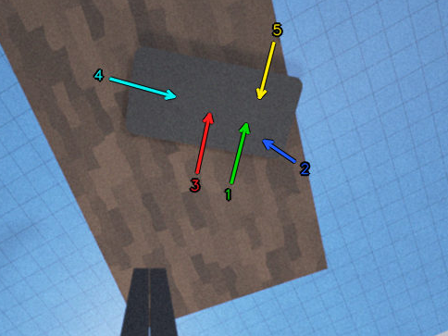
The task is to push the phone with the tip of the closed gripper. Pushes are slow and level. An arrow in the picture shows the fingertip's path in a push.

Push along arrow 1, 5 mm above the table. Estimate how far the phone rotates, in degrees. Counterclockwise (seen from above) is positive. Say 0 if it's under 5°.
20
